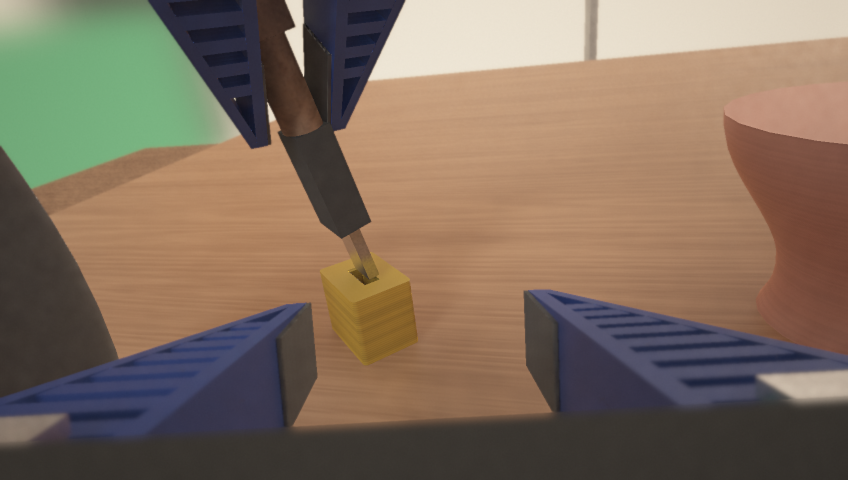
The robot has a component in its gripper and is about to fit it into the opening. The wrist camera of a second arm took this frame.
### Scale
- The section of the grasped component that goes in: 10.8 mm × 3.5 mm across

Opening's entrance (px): (363, 274)
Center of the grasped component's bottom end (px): (367, 271)
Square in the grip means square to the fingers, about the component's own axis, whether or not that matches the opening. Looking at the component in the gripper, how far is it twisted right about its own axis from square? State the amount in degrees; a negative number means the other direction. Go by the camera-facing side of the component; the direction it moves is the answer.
0
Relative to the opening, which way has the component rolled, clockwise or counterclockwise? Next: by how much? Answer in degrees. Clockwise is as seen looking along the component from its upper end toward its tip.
1 degree clockwise
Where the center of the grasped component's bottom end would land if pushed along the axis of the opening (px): (367, 273)
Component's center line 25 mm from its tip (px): (335, 201)
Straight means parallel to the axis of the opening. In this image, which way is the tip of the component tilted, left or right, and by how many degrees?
Right, 12 degrees
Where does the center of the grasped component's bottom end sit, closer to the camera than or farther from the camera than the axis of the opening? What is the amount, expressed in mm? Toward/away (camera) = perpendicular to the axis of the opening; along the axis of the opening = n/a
0.5 mm farther
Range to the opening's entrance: 15.0 cm
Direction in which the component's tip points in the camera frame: [0.31, 0.83, 0.47]
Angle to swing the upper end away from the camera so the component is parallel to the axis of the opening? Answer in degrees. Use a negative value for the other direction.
4
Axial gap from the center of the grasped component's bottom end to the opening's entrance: 0.6 mm
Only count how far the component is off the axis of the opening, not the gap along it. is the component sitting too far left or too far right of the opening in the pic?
too far right
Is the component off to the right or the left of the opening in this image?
The right
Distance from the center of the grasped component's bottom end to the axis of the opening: 1.5 mm
